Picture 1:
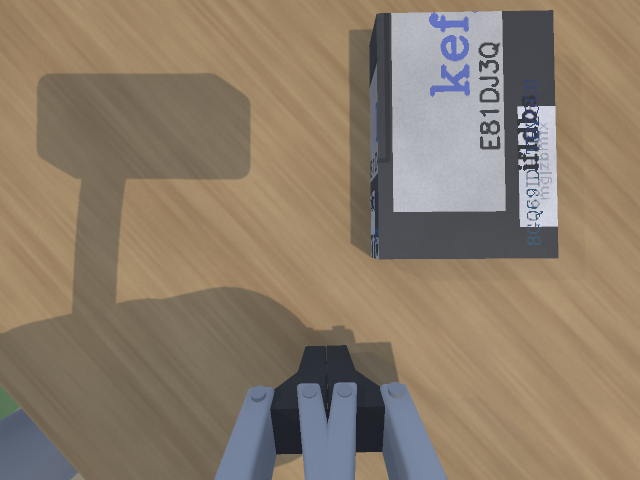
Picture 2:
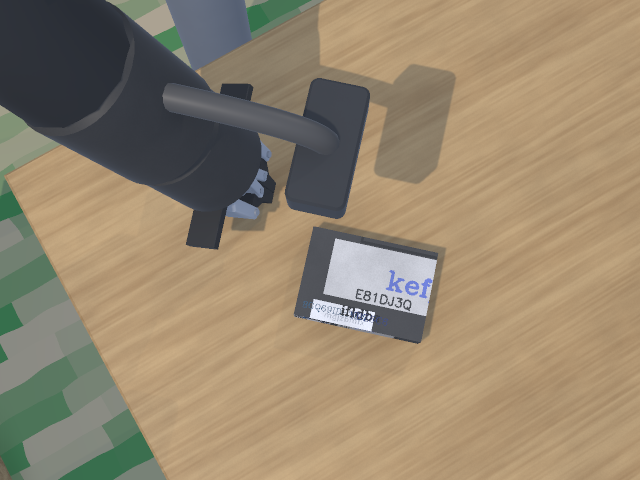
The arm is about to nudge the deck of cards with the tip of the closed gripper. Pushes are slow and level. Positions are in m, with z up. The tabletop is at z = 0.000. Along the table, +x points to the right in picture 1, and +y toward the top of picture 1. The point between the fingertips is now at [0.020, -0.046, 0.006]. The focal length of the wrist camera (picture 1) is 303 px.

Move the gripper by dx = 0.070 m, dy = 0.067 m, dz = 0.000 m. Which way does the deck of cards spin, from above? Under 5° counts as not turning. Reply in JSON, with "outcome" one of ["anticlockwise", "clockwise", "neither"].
{"outcome": "anticlockwise"}

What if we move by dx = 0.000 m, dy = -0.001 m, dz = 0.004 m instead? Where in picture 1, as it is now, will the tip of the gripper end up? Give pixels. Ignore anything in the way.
[326, 372]

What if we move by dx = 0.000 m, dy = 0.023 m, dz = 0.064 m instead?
[329, 380]
